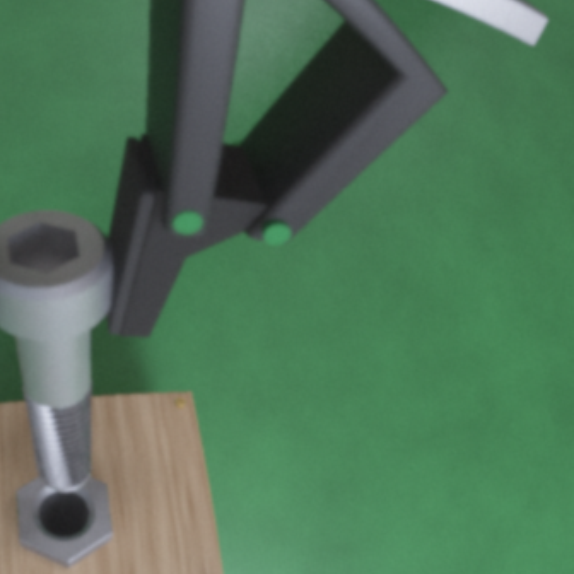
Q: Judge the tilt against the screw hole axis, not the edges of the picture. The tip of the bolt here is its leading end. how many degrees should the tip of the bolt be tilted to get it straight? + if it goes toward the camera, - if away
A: -4°
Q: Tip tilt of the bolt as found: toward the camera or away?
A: As found, the tip is tilted 4° toward the camera.
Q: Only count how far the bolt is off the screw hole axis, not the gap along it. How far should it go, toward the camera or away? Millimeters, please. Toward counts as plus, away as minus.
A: +1 mm
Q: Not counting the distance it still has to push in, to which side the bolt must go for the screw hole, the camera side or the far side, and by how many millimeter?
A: To the camera side, 1 mm.
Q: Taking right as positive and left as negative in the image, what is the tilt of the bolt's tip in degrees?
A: 3°
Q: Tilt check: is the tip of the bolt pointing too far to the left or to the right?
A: right
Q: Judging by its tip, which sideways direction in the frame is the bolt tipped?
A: Right
